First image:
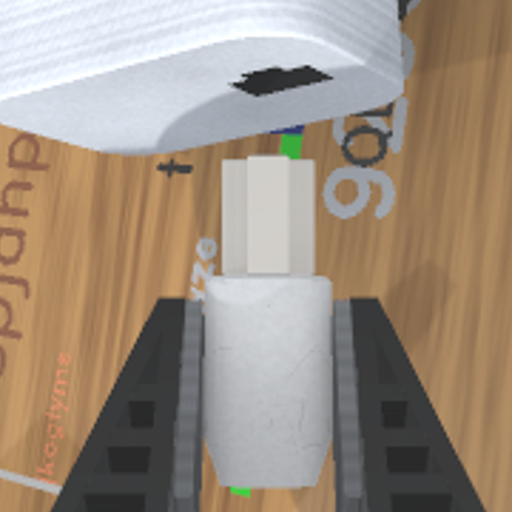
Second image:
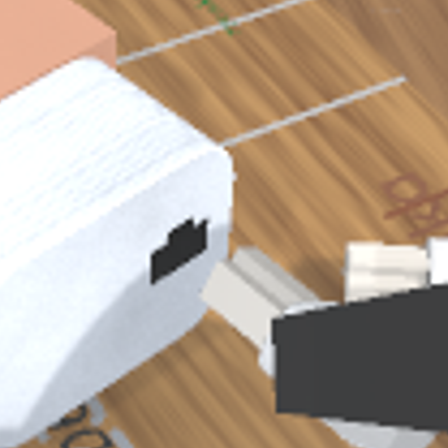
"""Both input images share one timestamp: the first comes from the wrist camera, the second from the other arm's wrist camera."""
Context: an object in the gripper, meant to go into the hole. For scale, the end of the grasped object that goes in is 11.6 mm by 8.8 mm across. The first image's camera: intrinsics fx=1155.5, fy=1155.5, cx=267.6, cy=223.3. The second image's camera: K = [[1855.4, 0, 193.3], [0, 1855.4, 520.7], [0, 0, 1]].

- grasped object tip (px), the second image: (230, 277)
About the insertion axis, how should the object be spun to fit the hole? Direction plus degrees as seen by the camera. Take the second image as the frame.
CCW 32°
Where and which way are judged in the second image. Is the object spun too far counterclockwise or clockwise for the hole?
Clockwise
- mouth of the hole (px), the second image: (179, 251)
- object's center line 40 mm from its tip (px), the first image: (268, 481)
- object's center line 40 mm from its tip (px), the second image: (416, 431)
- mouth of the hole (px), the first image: (281, 81)
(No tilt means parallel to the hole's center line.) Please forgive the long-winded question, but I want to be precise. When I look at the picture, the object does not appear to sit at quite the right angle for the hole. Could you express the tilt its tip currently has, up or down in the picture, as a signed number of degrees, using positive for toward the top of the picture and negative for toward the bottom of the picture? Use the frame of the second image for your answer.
+2°
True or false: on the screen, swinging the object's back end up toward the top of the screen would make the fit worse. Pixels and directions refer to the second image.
False
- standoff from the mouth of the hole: 11.8 mm
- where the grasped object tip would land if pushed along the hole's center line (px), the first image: (263, 76)
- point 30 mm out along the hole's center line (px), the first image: (293, 305)
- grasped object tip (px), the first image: (268, 164)
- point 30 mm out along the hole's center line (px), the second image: (317, 356)
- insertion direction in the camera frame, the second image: [-0.70, -0.59, 0.41]
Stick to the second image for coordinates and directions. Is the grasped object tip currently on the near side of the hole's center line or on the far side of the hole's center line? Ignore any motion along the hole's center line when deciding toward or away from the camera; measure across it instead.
near side
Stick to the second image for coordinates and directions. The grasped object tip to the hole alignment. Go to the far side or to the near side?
far side
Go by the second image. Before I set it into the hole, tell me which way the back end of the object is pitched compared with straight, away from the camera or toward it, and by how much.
Toward the camera by 2°
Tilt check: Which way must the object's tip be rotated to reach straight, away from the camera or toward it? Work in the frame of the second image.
The tip must be rotated 2° toward the camera.
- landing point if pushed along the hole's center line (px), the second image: (177, 237)
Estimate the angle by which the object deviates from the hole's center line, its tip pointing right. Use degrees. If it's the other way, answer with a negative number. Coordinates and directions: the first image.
3
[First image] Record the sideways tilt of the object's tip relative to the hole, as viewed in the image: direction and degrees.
Right, 3°
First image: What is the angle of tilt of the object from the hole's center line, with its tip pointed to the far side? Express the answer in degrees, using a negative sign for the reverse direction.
-1
